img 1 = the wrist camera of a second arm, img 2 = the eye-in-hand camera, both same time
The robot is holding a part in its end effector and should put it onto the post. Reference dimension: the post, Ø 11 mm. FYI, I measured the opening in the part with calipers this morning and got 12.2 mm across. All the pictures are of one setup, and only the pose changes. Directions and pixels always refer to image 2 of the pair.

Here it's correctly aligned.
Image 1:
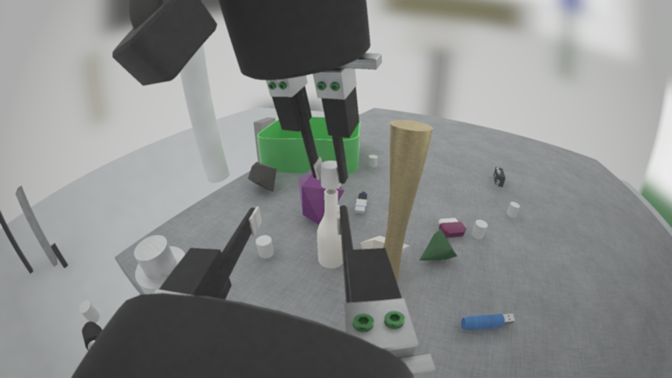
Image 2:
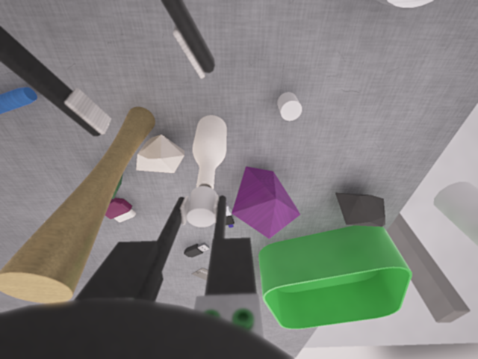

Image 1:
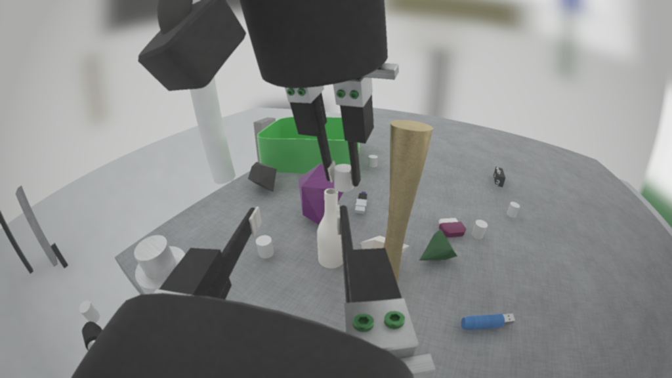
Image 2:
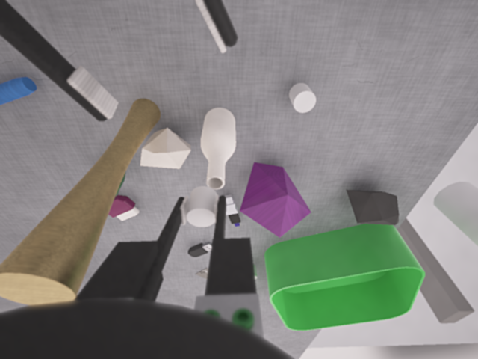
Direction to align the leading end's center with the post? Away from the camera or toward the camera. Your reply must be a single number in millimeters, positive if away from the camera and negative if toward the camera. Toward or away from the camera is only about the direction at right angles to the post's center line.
-10.0
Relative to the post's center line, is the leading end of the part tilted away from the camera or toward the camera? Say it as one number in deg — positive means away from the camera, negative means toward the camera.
0.0

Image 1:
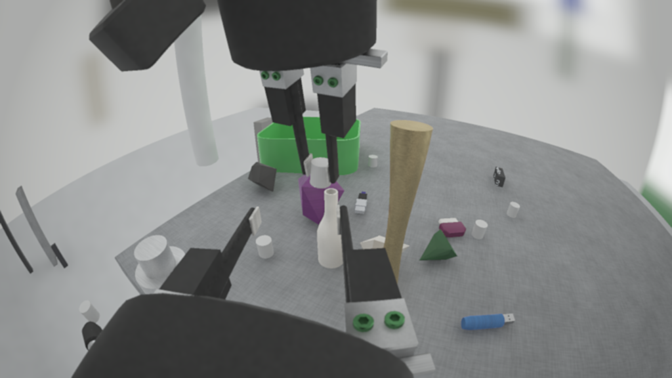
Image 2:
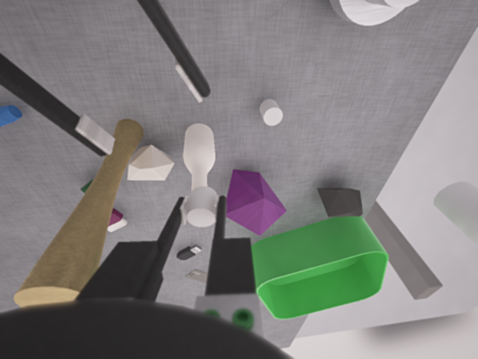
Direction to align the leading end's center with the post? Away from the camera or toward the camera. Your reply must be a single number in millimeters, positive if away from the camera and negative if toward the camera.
11.1
